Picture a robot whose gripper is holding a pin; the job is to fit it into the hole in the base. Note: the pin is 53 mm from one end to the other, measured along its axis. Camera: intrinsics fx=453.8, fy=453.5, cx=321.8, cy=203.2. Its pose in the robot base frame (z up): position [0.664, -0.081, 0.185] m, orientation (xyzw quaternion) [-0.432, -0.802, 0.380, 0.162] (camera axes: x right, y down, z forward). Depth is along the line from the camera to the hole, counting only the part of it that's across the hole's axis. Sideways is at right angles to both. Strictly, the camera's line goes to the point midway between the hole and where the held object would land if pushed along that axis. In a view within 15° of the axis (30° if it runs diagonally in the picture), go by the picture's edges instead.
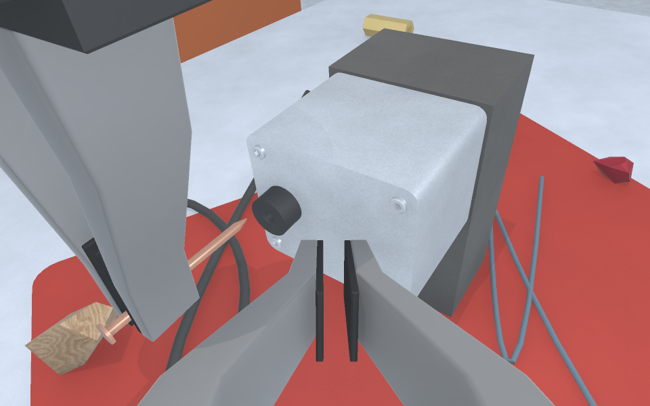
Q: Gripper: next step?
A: Shift the pin 5 mm toward the bottom of the picture and 4 mm toward the viewer. Then slide it straight in.

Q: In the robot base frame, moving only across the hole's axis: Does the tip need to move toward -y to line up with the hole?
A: No

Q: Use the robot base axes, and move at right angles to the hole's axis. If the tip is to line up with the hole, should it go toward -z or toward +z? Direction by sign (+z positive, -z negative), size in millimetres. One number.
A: 0

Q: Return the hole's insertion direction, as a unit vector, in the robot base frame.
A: [-1.00, 0.00, 0.00]

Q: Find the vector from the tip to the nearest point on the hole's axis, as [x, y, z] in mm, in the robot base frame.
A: [0.0, 6.4, 0.4]

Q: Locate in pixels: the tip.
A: [246, 218]

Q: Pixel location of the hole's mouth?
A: [268, 218]

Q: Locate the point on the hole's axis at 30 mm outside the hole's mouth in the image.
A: [200, 280]

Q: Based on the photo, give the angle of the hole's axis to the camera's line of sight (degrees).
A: 60°

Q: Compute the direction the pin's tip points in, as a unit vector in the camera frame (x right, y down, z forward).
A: [0.60, -0.55, 0.57]

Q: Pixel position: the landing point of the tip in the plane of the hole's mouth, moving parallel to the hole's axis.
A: [254, 212]

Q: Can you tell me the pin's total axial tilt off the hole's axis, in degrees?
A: 2°
